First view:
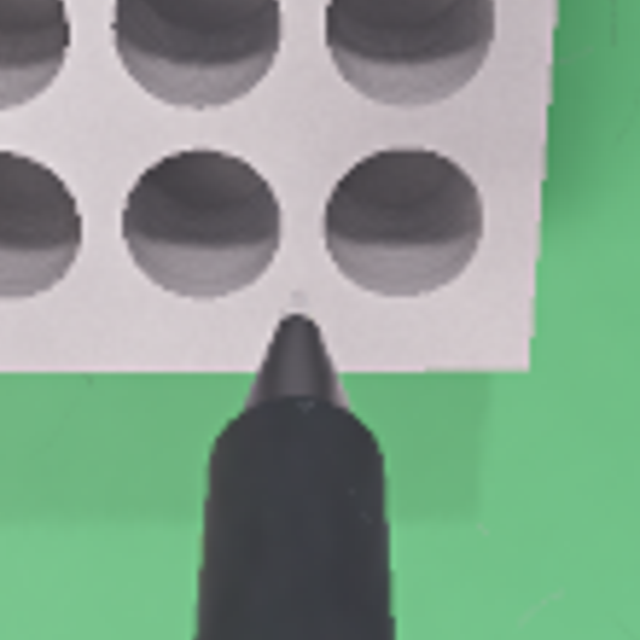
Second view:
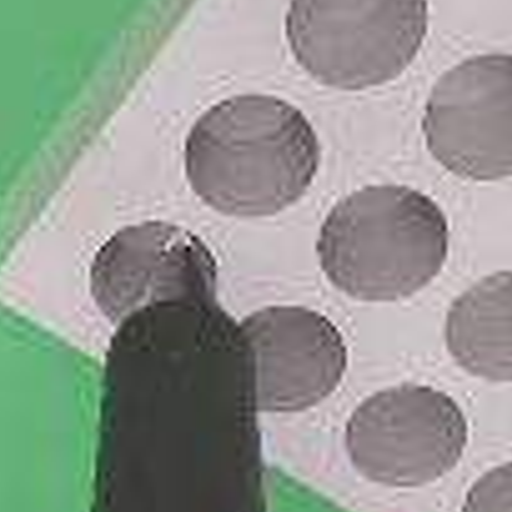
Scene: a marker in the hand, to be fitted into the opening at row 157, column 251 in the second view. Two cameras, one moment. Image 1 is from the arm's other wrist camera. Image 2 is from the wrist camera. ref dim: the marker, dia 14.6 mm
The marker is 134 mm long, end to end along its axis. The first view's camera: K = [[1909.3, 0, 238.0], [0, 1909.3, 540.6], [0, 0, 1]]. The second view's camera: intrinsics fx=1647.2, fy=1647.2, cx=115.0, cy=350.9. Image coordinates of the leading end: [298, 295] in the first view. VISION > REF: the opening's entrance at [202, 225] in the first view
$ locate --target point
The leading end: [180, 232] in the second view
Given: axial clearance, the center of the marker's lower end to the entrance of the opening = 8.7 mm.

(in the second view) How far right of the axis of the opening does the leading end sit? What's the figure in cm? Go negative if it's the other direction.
-0.88

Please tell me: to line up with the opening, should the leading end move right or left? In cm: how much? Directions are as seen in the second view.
0.88 cm right

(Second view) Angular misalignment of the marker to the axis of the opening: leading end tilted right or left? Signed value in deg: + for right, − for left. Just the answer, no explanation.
+1

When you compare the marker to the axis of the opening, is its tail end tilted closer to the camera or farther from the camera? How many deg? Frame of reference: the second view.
2 deg closer

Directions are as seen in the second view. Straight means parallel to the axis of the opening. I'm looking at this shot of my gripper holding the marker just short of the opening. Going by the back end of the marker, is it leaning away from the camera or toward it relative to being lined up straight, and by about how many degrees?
Toward the camera, 2°

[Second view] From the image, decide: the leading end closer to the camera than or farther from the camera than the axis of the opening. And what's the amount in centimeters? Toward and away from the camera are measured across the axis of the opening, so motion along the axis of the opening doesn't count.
0.48 cm farther
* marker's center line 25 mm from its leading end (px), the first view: [296, 431]
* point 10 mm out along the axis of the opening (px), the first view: [198, 267]
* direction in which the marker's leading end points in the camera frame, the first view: [0.03, -0.56, 0.82]
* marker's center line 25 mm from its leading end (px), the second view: [179, 334]
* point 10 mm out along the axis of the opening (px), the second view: [255, 192]
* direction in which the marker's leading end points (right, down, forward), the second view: [0.04, -0.47, 0.88]
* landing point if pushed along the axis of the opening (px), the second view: [179, 201]
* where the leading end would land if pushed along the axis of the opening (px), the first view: [297, 258]
